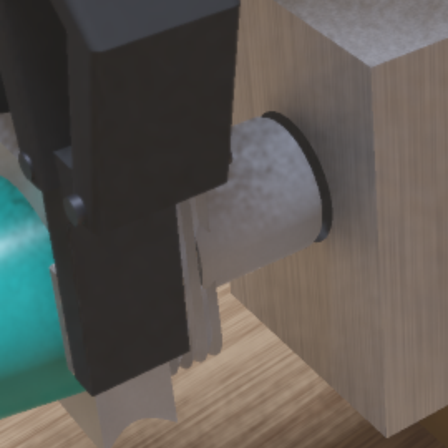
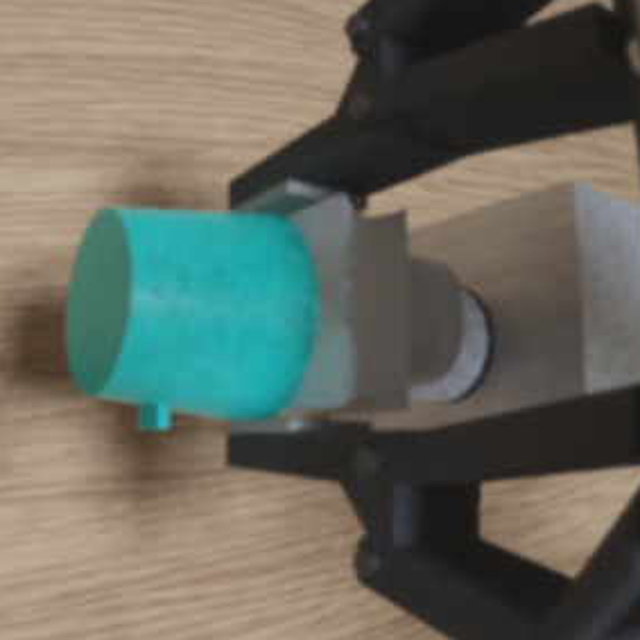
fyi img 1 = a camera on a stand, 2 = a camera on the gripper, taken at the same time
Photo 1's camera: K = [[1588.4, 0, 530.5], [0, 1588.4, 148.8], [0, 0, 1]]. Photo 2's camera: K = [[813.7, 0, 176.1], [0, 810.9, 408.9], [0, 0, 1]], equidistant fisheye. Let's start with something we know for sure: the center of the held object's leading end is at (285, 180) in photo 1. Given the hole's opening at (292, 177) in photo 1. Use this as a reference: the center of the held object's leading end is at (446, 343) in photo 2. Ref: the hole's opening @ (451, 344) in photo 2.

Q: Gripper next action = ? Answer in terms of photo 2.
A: It's lined up and straight, so push it straight in.
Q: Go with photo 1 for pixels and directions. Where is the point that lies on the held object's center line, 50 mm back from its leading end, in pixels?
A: (52, 277)
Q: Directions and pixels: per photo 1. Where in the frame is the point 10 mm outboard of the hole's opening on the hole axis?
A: (249, 195)
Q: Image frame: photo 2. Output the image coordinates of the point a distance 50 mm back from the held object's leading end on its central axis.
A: (270, 320)
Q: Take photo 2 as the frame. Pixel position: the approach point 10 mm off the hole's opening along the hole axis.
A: (421, 340)
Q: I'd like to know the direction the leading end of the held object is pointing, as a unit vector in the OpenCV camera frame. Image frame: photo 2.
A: [0.90, 0.05, 0.43]
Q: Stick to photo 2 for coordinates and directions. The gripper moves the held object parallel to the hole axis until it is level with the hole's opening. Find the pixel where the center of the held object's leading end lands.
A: (451, 344)
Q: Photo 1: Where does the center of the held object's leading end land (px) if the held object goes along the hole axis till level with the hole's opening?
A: (292, 177)
